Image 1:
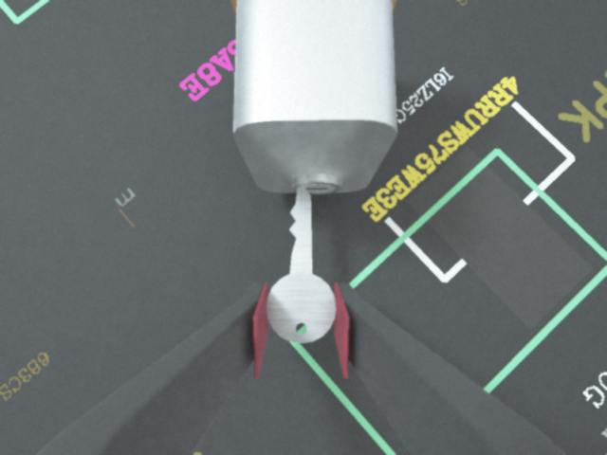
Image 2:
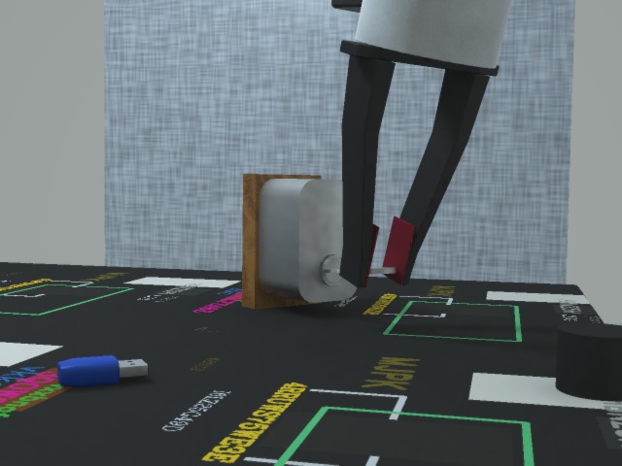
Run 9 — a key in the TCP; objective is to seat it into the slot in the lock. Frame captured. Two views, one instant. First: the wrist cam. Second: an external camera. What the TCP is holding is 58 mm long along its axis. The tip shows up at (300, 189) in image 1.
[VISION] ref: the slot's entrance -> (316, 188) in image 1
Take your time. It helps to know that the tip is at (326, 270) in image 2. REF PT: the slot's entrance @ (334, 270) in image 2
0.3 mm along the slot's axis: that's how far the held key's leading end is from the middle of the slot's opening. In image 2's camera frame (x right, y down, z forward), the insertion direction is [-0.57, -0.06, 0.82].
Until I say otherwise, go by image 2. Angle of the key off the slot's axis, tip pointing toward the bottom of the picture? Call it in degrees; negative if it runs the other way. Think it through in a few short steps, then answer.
Tip at (326, 270)
50 mm back along its center line: (379, 270)
If it were straight, that would be at (378, 279)
The difference has a component of 8.6 px toward the top of the picture
At about 1.78 px/mm, that's 8.6 / 1.78 = 4.8 mm
Its rear end leans asin(4.8 / 50) = 6° that way, so its tip points toward the bottom of the picture
Answer: 6

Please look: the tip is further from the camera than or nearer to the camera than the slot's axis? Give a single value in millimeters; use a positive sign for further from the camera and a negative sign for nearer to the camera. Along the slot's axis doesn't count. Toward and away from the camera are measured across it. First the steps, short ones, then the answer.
Image 2: tip at (326, 270), slot at (334, 270)
Image 1: tip at (300, 189), slot at (316, 188)
Let g be the gap along the axis, d the offset away from image 2's camera, and s the offset downward in image 2
s ≈ 0.9 mm
In image 2 it looks -5.1 mm out along the axis: 0.6 g + 0.8 d = -5.1
In image 1 it looks 0.1 mm out along the axis: 0.97 g + 0.05 d + 0.25 s = 0.1
Solving: g = 0.2 mm, d = -6.5 mm
Answer: -6.5

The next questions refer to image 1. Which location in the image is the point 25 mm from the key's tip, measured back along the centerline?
(300, 251)

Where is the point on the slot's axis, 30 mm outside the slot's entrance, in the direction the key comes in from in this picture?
(317, 265)

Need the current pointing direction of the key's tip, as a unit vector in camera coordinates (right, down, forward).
[-0.01, -0.97, 0.25]

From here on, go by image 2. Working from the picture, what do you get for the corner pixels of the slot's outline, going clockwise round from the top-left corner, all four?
(329, 269), (340, 268), (340, 272), (329, 272)

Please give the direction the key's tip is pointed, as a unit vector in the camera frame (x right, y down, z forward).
[-0.58, 0.04, 0.82]

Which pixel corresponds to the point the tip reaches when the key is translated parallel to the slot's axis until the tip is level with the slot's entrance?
(325, 270)

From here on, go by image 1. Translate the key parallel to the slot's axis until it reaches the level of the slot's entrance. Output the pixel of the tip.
(300, 188)

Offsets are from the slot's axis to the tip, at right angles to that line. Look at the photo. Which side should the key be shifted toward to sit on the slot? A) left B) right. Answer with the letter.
B

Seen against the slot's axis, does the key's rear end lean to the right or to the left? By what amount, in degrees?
1° right
